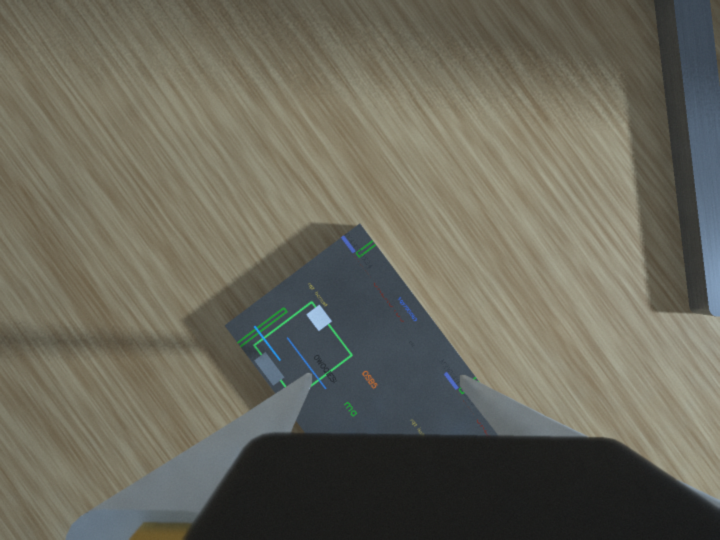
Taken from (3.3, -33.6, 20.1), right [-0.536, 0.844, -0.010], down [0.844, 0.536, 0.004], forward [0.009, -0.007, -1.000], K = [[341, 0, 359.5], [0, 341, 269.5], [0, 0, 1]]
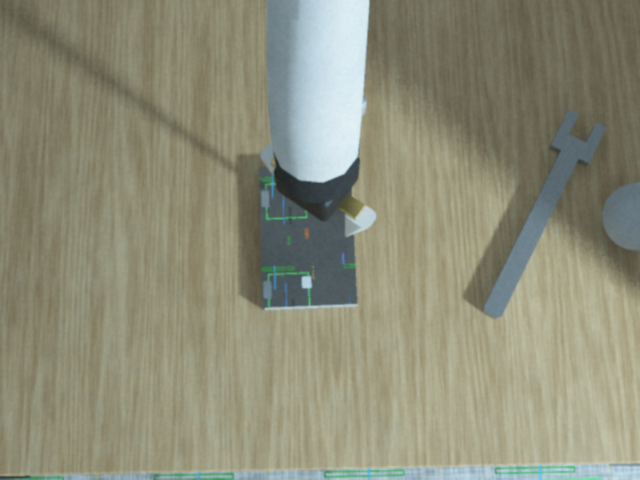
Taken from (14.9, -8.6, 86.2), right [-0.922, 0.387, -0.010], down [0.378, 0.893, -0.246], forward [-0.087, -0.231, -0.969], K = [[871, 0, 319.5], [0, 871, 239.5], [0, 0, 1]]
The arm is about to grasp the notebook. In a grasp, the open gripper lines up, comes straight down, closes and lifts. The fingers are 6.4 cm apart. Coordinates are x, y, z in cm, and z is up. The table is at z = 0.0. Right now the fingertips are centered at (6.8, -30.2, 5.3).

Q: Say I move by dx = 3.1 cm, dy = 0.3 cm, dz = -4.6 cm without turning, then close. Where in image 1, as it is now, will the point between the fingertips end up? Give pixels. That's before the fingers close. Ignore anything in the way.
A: (355, 401)

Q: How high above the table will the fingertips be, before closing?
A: 0.8 cm

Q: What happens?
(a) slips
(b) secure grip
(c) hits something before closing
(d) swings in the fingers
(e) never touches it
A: c

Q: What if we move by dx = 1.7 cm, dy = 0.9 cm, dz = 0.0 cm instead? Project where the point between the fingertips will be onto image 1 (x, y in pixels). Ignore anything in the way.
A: (381, 424)

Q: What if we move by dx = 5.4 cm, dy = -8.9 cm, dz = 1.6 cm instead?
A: (119, 387)
